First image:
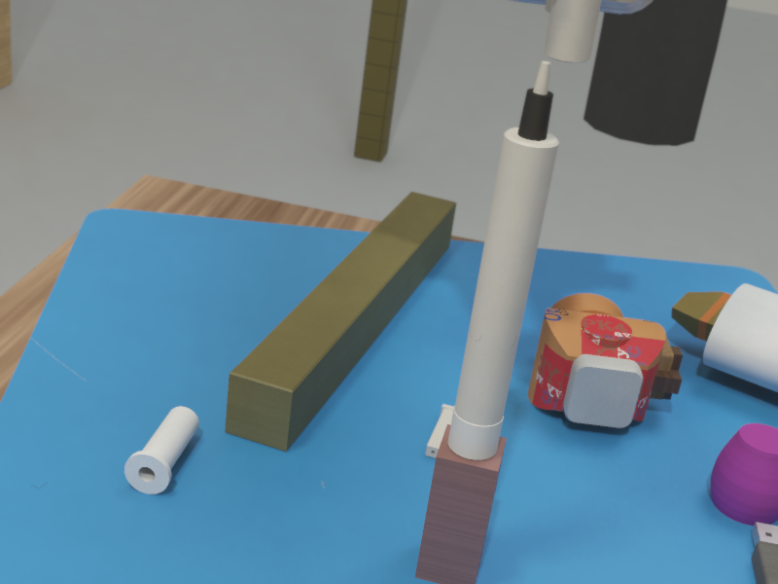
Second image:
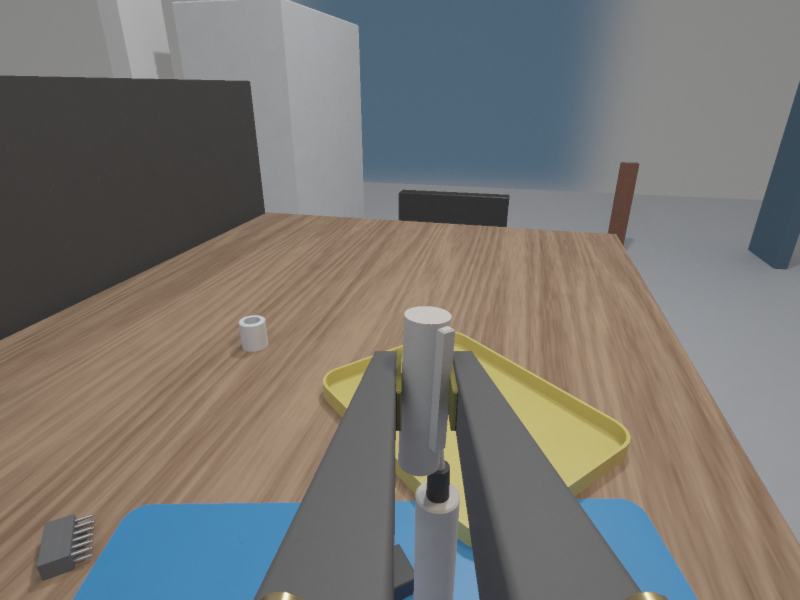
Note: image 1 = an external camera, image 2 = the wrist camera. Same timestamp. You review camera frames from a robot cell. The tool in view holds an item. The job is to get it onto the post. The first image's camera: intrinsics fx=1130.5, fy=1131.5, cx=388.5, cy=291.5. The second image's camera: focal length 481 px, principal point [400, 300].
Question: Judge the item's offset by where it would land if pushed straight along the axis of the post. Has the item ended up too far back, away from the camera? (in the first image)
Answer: Yes

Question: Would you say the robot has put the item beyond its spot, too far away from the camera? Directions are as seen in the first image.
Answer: Yes

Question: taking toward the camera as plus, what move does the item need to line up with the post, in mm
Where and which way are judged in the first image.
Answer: +8.2 mm

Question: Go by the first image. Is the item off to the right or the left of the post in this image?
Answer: The right

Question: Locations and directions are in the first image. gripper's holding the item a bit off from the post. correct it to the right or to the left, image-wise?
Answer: to the left

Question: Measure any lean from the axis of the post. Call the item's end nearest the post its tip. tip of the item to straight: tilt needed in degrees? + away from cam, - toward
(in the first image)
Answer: -4°

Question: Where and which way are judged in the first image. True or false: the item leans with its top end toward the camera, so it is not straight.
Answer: True

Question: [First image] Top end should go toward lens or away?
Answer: away
